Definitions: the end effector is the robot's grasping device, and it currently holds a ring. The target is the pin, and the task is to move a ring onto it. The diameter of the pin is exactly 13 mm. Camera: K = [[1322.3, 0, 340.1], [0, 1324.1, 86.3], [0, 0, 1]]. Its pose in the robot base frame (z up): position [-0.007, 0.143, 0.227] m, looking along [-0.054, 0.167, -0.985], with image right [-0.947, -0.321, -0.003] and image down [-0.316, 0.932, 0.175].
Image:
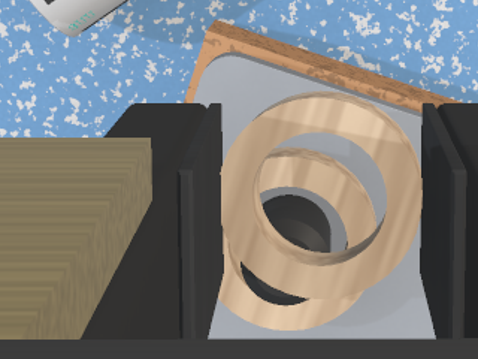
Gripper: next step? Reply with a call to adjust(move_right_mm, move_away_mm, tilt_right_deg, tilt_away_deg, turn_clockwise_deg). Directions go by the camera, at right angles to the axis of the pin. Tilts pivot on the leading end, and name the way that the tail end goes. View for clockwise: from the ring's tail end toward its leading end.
adjust(-4.4, 13.2, 5, 2, 0)
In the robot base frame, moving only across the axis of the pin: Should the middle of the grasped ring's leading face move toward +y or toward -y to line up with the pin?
+y
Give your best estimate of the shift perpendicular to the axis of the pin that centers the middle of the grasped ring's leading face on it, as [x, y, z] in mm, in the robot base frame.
[1.4, 13.9, 0.0]
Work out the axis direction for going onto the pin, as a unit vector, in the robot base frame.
[0.00, 0.00, -1.00]
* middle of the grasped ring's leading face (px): (324, 188)
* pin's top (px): (284, 266)
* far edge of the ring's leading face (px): (313, 283)
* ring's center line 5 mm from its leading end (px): (320, 196)
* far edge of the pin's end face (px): (281, 296)
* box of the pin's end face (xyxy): [253, 236, 315, 296]
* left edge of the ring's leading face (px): (227, 176)
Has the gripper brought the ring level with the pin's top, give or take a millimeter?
no
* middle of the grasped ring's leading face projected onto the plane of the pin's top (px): (324, 180)
